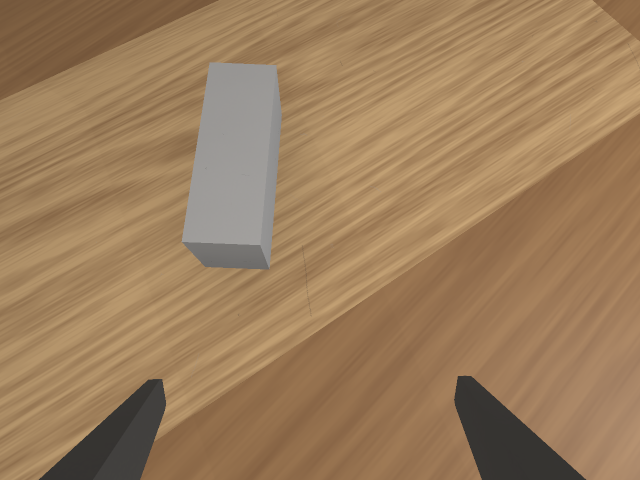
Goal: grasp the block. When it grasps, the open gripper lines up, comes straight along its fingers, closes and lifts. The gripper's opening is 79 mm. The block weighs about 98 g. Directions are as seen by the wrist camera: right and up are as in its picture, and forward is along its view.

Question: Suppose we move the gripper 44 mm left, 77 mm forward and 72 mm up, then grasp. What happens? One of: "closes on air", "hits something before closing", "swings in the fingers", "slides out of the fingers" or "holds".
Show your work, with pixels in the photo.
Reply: Open fingertips: (132, 172) and (304, 172)
Their height above the table: 26 mm
Way in: clear.
The fingers overlap it by 20 mm from their tips.
Width at the pads: 32 mm
Once gripped, the pads press on it head-on.
Weight: about 98 g
Center of mass: (240, 167)
The pads can hold that.
Answer: holds
